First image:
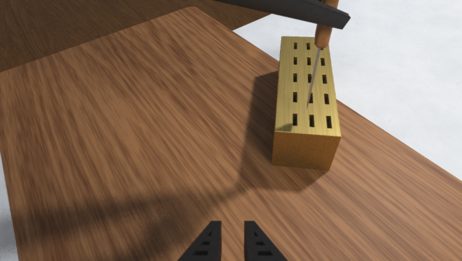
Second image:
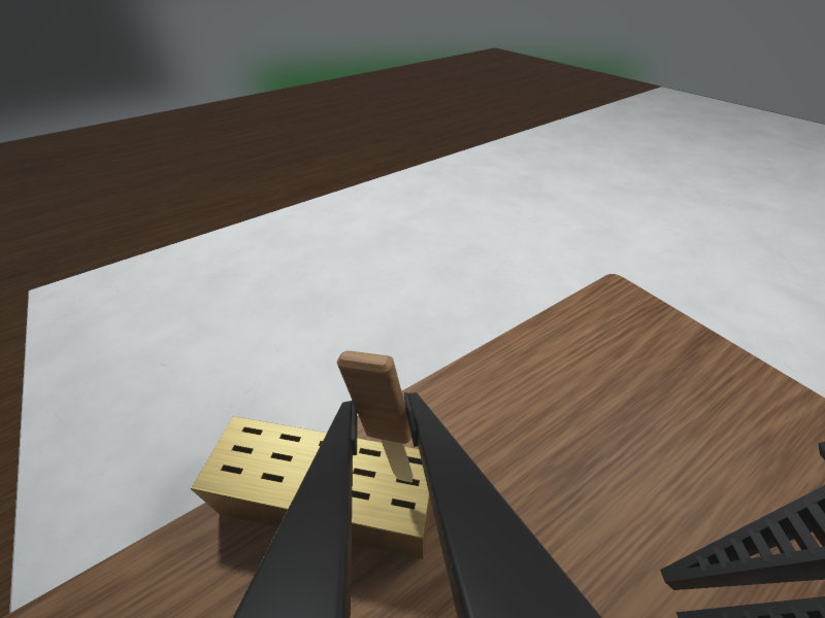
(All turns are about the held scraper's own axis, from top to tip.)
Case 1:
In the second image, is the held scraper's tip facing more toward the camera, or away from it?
Away
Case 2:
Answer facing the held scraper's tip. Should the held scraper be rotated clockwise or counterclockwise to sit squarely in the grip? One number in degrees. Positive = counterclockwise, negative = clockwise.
-25.0
